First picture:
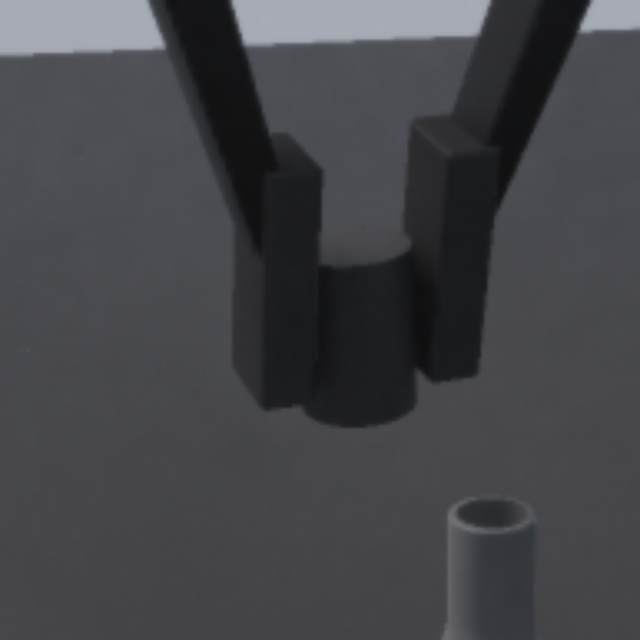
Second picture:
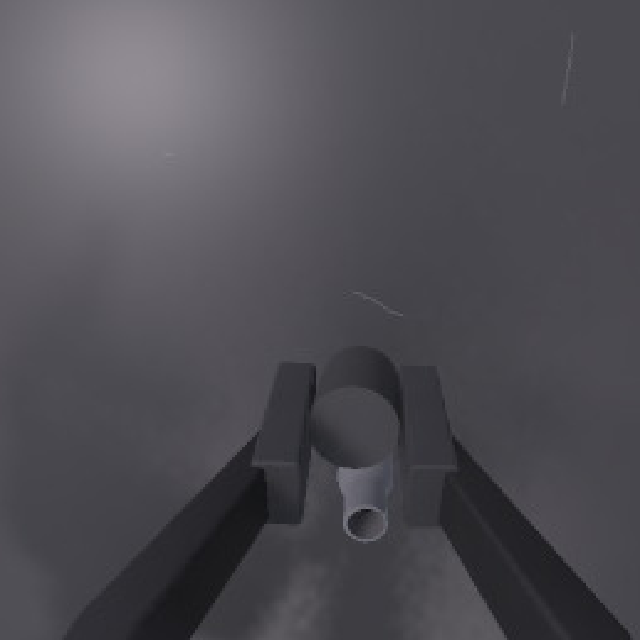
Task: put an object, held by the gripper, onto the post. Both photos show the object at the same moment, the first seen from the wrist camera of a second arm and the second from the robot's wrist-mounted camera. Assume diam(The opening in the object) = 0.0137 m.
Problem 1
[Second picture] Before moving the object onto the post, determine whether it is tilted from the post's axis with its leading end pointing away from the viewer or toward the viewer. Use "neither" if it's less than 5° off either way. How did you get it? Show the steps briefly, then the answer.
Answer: If it were straight, the object would be seen about 19° from end-on
It's seen about 21° from end-on
Its rear end leans 21 - 19 = 2° away from the viewer, so its leading end points toward the viewer
Answer: neither
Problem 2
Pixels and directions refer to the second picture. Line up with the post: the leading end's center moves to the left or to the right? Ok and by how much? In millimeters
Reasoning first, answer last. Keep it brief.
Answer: Leading end at (360, 382), post at (366, 524)
Gap along the axis ≈ 2.0 mm
Pushed straight on, it lands at (360, 379)
Its miss has a component of 5.3 px to the left
Scale that way ≈ 4.03 px/mm
Offset = 5.3 / 4.03 = 1.3 mm
Answer: right, 1.3 mm
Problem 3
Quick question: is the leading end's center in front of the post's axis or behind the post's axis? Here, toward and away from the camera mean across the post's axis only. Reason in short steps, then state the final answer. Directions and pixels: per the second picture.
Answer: The second picture: leading end at (360, 382), post at (366, 524)
The first picture: leading end at (359, 403), post at (492, 513)
Let g be the gap along the axis, d the offset away from the second picture's camera, and s the offset to the right in the second picture
s ≈ -1.3 mm
In the second picture it looks -33.0 mm out along the axis: 0.54 g + 0.84 d + 0.01 s = -33.0
In the first picture it looks 16.5 mm out along the axis: 0.91 g - 0.37 d + 0.2 s = 16.5
Solving: g = 1.9 mm, d = -40.5 mm
Answer: in front
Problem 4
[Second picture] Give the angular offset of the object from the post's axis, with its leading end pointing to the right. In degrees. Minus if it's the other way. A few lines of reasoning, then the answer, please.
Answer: Leading end at (360, 382)
20 mm back along its center line: (355, 417)
If it were straight, that would be at (359, 414)
The difference has a component of 4.8 px to the left
At about 4.96 px/mm, that's 4.8 / 4.96 = 1.0 mm
Its rear end leans asin(1.0 / 20) = 3° that way, so its leading end points to the right
Answer: +3
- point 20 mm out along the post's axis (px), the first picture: (494, 372)
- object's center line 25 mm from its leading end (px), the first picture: (351, 248)
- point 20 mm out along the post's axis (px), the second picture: (366, 569)
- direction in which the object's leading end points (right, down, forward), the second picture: [0.06, -0.23, 0.97]
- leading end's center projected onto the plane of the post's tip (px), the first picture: (359, 416)
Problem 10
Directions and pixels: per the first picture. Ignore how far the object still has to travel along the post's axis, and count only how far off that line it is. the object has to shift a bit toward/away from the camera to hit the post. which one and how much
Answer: toward, 36.0 mm
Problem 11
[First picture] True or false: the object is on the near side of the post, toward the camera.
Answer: False
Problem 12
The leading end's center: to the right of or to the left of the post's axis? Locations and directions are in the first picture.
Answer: left
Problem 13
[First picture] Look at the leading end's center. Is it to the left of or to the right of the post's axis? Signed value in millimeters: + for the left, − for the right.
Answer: +18.8
